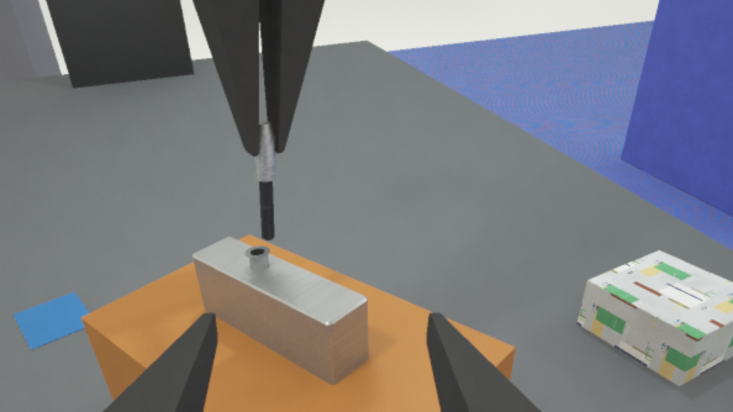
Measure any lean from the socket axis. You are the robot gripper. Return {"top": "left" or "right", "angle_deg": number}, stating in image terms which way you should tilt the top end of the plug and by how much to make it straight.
{"top": "left", "angle_deg": 5.3}
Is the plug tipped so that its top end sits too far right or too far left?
right
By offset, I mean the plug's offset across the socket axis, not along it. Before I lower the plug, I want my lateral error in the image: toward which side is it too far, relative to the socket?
The right.
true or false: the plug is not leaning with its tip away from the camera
true
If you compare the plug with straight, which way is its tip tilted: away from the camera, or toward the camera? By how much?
Toward the camera, 2.9 degrees
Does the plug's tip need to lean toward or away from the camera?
It needs to lean away from the camera.
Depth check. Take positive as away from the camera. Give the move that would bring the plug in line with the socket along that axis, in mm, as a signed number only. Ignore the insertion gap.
-5.5
